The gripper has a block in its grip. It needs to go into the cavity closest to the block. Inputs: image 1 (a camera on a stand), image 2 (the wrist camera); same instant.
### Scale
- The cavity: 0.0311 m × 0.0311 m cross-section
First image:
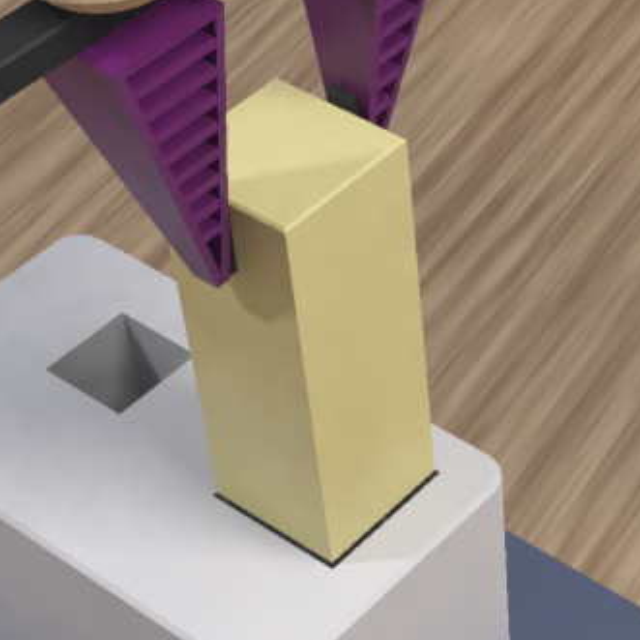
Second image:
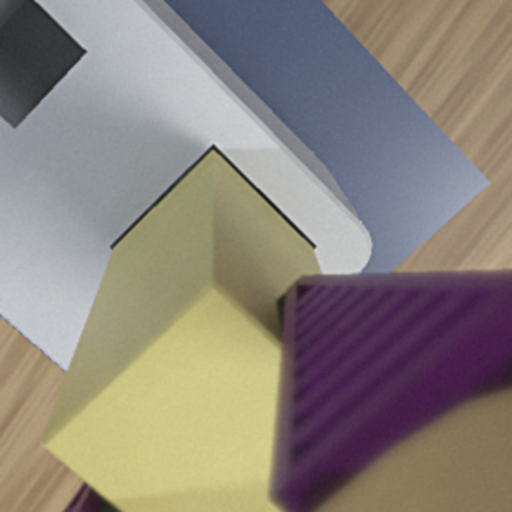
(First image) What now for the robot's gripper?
It's lined up and straight, so push it straight in.
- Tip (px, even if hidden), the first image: [326, 483]
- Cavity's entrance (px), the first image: [326, 483]
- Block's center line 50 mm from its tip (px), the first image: [299, 287]
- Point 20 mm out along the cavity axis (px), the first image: [316, 410]
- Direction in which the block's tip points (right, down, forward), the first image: [0.04, 0.69, 0.72]
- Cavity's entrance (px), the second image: [213, 246]
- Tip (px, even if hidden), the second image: [213, 246]
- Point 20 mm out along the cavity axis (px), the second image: [213, 277]
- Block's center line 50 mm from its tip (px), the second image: [213, 343]
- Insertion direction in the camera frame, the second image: [0.00, -0.29, 0.96]
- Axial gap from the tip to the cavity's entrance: 0.2 mm
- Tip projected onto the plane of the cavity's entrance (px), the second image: [213, 246]
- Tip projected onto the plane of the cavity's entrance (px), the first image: [326, 483]
